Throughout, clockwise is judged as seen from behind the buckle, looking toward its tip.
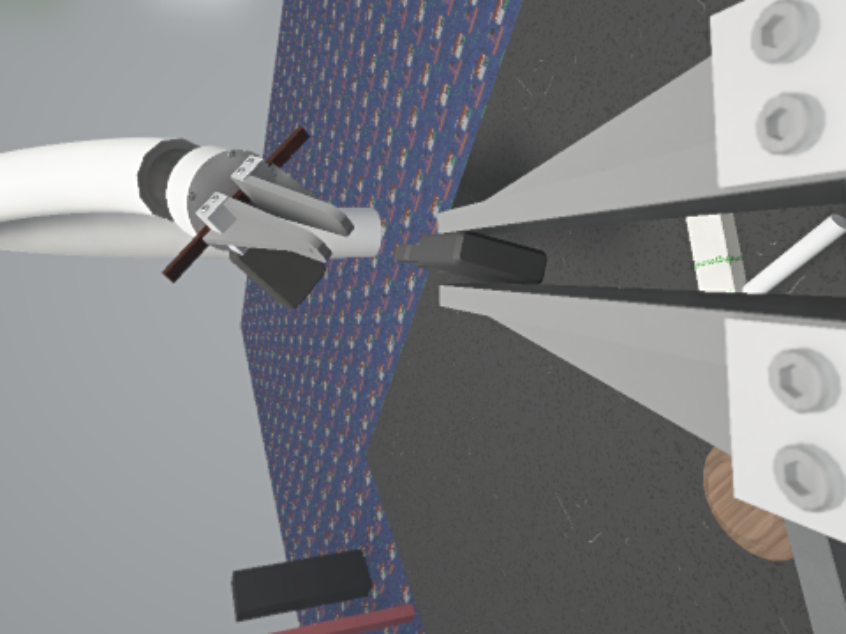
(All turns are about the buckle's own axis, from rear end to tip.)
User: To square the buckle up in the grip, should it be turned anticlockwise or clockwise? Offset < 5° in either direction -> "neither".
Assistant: Anticlockwise
